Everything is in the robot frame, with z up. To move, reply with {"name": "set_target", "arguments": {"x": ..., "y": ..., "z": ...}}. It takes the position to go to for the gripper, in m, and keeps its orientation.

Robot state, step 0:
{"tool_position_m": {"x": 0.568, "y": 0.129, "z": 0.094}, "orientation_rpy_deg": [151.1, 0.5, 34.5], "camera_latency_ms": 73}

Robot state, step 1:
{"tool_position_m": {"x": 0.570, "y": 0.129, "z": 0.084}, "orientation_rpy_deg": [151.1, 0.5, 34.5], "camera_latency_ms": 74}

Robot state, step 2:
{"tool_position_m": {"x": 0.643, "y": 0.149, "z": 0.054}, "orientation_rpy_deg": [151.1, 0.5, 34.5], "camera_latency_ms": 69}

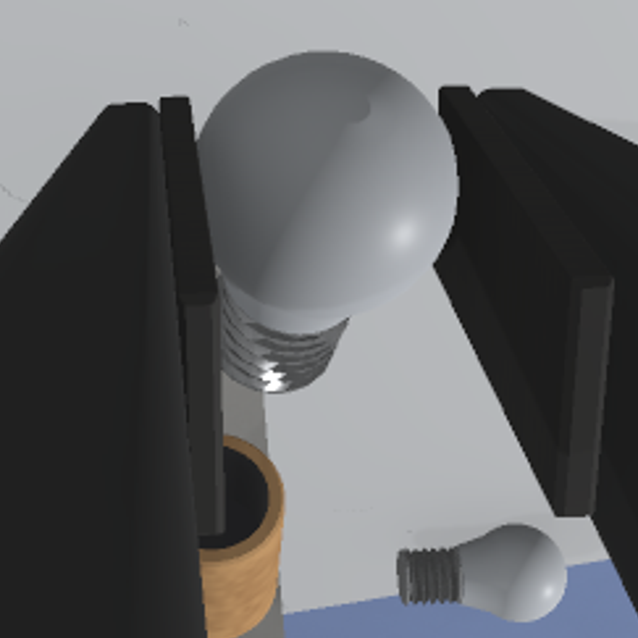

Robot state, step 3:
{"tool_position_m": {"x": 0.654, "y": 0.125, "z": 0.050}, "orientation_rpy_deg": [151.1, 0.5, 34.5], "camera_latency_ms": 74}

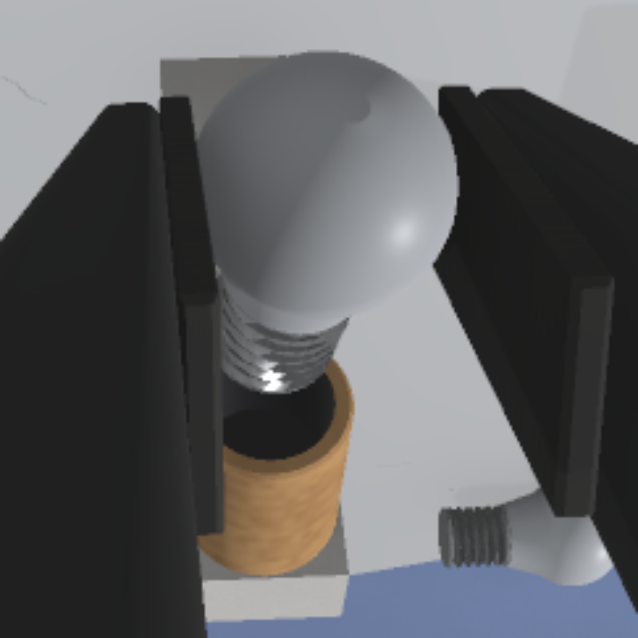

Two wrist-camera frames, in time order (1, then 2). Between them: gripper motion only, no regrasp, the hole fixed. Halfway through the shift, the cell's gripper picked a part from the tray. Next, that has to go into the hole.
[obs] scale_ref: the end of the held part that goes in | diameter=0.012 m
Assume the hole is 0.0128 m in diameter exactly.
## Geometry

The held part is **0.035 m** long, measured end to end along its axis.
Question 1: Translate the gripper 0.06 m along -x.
{"name": "set_target", "arguments": {"x": 0.594, "y": 0.125, "z": 0.050}}

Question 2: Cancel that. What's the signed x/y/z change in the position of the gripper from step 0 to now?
{"x": 0.086, "y": -0.004, "z": -0.044}
